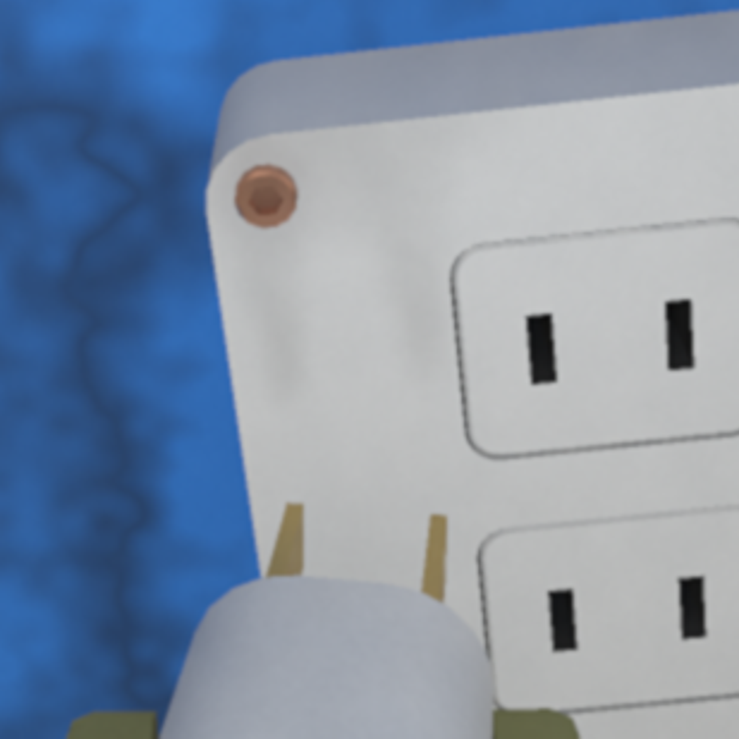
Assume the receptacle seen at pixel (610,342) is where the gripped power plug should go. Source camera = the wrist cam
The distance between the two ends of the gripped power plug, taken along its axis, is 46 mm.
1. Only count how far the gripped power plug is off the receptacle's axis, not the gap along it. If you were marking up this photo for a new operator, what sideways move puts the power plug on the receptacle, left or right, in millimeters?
Right, 25.0 mm
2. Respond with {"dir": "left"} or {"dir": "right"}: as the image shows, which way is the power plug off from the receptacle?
{"dir": "left"}
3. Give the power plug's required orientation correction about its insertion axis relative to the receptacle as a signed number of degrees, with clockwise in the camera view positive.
-6°
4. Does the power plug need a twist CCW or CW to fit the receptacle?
It needs a 6° twist CCW.
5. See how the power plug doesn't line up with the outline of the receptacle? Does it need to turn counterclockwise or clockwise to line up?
counterclockwise
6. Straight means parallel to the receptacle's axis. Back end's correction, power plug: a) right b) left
a
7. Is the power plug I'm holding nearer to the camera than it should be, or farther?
It's farther than it should be.
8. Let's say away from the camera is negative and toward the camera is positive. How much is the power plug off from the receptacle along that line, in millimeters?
-9.2 mm
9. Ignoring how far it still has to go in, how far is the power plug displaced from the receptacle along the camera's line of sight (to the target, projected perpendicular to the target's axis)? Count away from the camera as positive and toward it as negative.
+9.2 mm
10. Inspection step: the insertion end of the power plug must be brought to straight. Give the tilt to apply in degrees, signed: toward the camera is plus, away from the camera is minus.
4°
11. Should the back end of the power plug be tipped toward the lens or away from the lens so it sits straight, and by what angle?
Away from the lens, 4°
